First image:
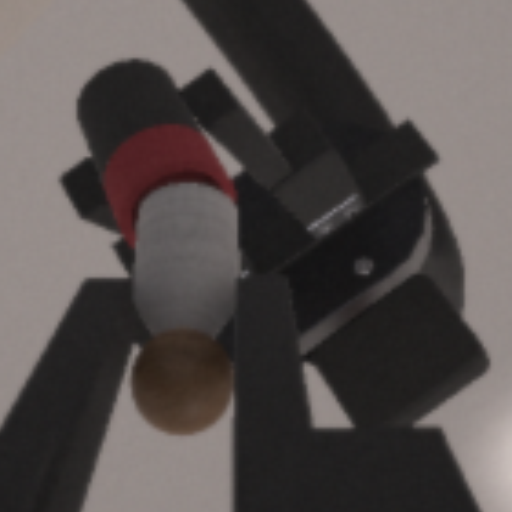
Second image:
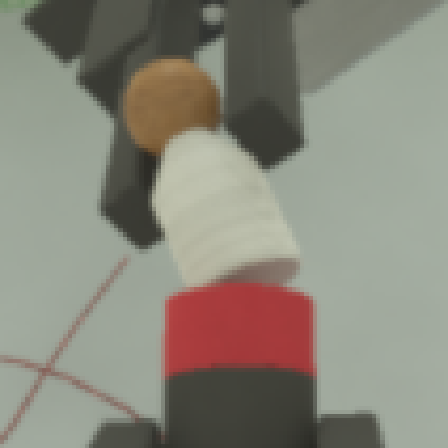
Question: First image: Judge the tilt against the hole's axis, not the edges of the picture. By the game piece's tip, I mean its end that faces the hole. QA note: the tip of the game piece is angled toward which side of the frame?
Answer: Right
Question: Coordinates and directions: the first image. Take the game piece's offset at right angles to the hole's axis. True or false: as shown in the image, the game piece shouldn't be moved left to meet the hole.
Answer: False
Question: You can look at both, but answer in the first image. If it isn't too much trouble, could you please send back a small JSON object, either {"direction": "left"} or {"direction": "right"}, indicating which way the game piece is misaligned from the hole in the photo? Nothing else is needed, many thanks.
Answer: {"direction": "right"}
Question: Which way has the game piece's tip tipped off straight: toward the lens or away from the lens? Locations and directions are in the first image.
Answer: Toward the lens, by 2.9°.
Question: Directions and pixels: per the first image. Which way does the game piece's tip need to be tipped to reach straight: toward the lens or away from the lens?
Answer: Away from the lens, by 2.9°.
